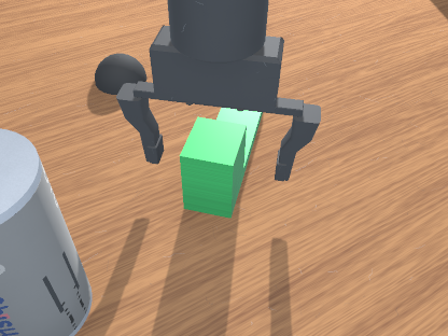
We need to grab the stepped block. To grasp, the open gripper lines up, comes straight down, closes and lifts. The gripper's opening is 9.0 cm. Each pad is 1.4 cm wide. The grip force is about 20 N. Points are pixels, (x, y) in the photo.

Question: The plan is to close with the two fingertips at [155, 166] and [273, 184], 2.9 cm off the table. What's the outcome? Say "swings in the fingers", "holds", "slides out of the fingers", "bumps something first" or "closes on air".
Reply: holds
